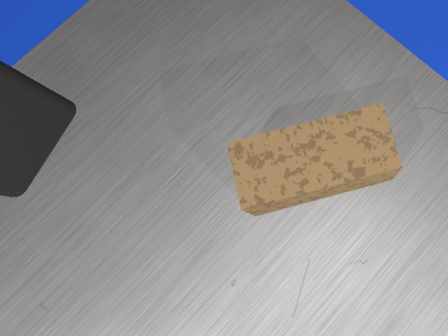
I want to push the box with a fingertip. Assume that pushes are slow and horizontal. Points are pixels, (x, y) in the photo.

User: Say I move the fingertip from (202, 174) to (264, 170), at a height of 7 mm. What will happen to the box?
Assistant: It slides along with almost no turn.
